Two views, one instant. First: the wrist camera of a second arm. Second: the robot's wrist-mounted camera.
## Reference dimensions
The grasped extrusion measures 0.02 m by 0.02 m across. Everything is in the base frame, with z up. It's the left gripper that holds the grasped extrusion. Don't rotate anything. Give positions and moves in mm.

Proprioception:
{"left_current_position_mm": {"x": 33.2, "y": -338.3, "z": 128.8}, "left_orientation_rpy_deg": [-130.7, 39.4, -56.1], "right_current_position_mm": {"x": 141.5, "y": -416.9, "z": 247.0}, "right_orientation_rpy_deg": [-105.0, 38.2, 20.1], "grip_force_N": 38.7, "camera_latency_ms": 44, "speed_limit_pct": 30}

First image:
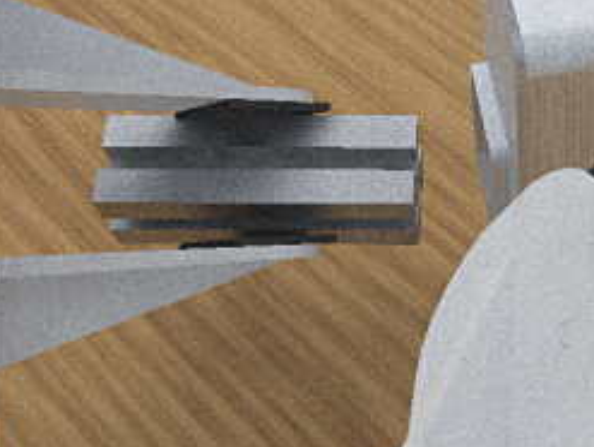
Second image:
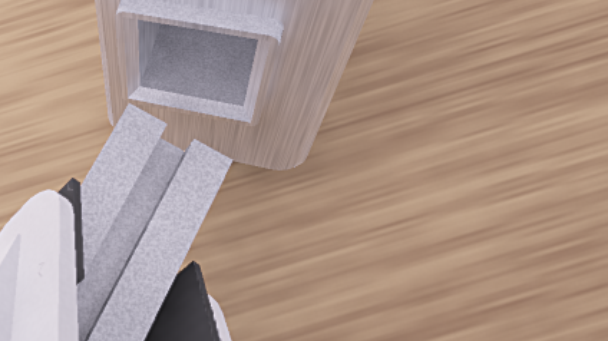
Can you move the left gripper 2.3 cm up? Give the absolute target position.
{"x": 33.2, "y": -338.3, "z": 151.8}
